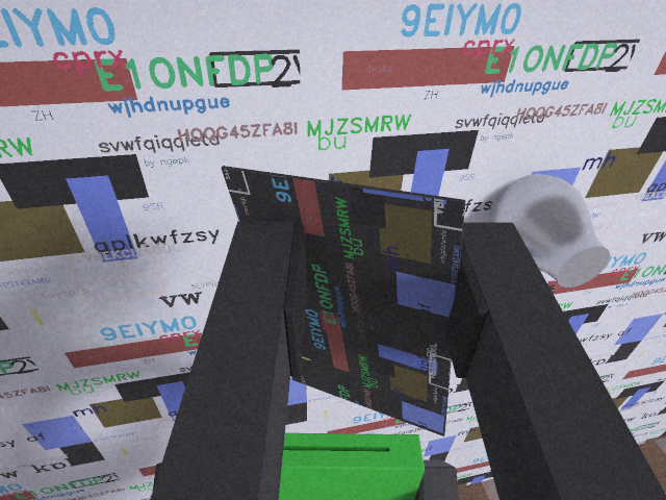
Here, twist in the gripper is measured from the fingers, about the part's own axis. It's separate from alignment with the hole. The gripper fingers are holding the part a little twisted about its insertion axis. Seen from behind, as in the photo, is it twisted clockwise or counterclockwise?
Clockwise
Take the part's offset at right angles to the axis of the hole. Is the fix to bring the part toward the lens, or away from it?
Toward the lens, 3.5 mm.
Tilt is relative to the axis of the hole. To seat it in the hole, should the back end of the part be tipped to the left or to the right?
right
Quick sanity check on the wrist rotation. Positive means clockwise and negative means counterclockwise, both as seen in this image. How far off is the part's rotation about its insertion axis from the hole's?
26°
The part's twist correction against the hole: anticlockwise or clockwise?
The twist correction is anticlockwise.
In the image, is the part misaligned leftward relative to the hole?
No
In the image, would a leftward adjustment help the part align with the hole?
Yes
